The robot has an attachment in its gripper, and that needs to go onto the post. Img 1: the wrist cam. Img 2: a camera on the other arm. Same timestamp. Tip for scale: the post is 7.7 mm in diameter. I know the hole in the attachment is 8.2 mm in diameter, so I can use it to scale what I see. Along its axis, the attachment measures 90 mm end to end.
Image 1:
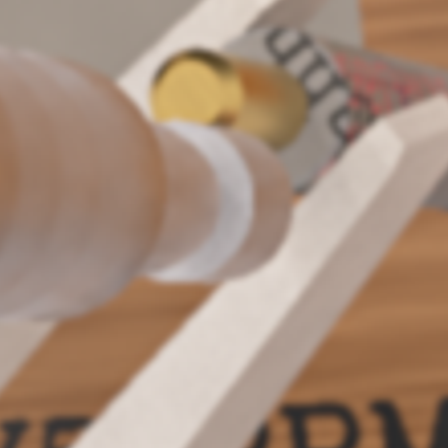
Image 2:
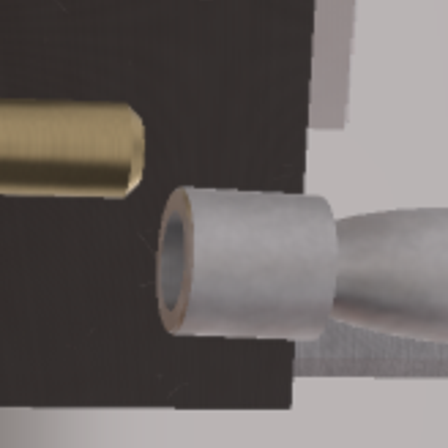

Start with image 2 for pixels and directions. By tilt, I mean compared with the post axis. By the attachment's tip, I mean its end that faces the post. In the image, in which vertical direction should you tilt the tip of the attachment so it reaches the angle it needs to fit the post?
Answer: Down
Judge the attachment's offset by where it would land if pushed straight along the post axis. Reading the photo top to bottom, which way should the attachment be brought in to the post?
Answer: Toward the top
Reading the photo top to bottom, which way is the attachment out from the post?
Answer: Toward the bottom
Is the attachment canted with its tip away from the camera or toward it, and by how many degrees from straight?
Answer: Tip toward the camera, 2°
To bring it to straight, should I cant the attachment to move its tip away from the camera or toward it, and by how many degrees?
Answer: Tip away from the camera, 2°
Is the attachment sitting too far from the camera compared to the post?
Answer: No
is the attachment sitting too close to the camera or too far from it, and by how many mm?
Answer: too close to the camera, 3.0 mm
